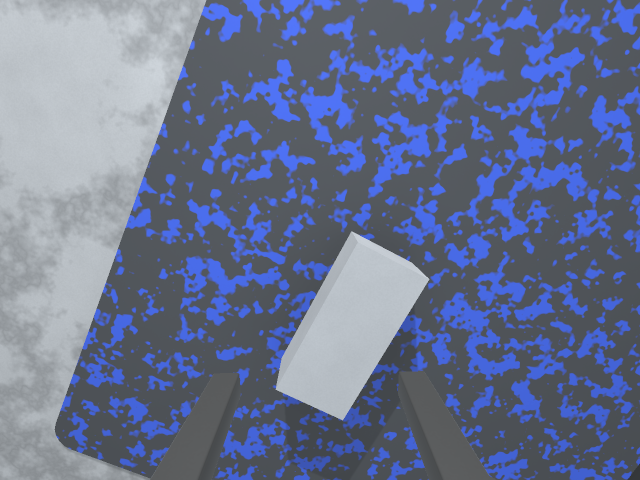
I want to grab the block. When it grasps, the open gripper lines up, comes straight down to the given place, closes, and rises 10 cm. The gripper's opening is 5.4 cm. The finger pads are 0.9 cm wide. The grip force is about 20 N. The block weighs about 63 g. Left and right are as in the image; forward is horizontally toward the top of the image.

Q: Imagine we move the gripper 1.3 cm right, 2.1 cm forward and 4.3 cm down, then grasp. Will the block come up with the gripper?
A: No.

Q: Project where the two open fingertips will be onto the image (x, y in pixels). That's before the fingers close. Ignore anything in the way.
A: (288, 284) and (407, 283)

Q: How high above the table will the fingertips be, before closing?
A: 1.6 cm

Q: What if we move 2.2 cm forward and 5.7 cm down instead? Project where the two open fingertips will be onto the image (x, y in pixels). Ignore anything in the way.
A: (264, 273) and (373, 272)

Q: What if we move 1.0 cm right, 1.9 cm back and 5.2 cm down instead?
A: (285, 353) and (392, 352)

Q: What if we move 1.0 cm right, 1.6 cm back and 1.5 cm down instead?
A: (276, 396) and (412, 394)

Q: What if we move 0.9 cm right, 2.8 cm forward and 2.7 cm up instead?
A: (247, 349) and (466, 347)
